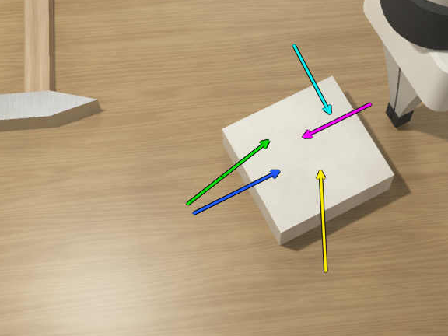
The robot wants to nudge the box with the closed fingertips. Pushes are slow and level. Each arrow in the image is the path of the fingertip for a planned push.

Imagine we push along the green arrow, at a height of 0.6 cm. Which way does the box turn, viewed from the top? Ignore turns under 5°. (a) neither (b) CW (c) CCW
b
